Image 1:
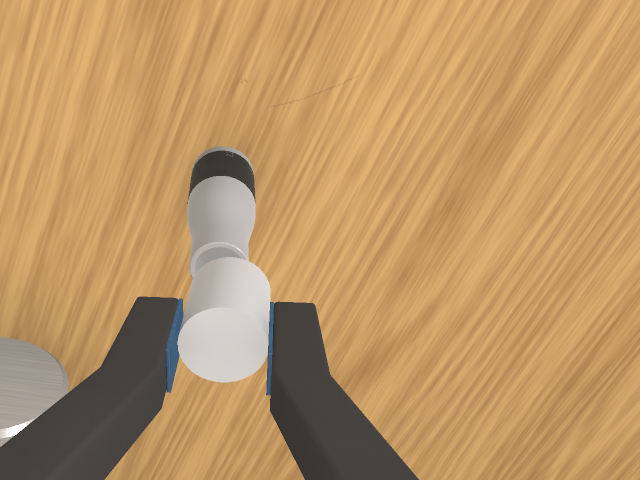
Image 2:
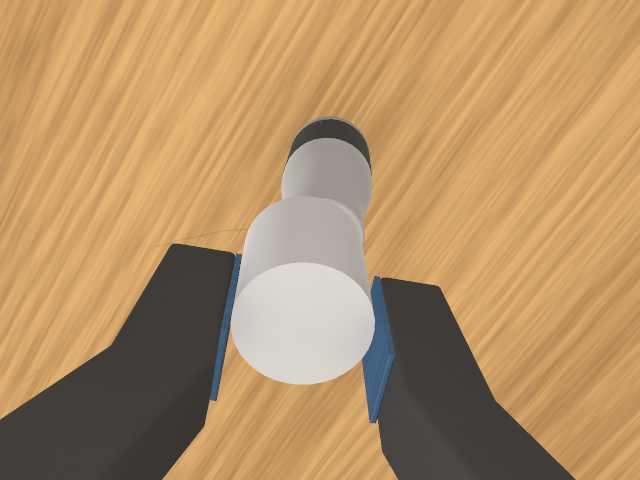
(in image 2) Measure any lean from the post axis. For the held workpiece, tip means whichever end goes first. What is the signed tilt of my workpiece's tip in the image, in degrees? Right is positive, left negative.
-4°

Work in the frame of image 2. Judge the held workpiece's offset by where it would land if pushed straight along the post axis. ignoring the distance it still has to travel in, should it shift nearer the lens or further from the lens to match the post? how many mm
further from the lens, 1.4 mm

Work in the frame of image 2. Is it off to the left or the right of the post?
left

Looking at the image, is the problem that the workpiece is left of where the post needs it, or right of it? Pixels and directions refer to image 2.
It's left of it.

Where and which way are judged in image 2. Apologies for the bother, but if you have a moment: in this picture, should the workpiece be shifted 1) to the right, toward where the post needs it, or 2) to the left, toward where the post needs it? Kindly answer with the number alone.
1

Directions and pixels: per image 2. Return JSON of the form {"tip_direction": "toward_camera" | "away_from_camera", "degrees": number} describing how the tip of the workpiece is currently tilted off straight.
{"tip_direction": "toward_camera", "degrees": 3}
